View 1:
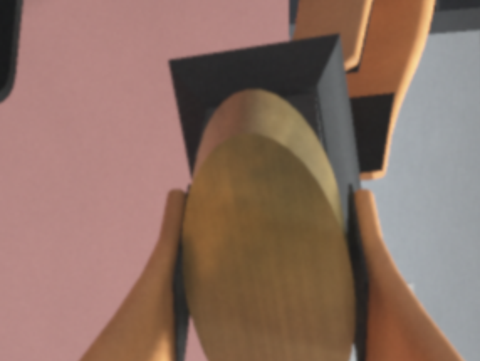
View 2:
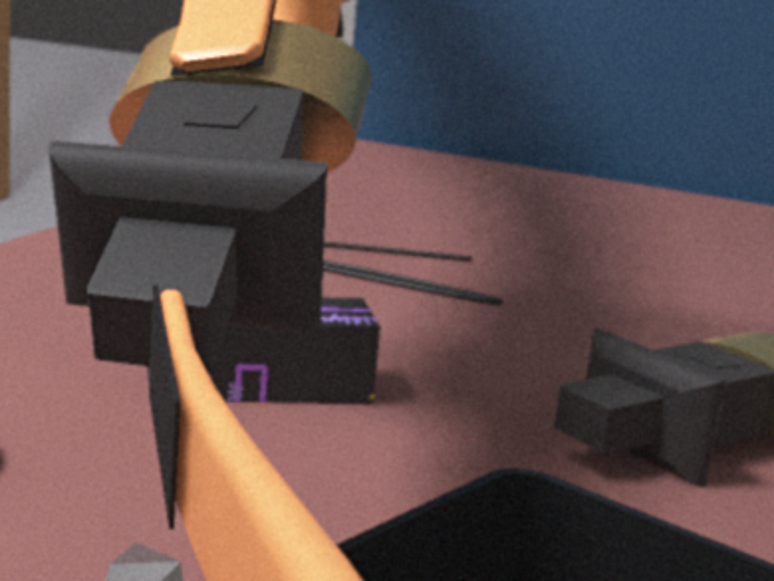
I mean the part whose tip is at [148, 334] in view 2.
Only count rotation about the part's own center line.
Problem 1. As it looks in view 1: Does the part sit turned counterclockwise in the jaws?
yes
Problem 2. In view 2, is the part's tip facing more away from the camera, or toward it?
toward
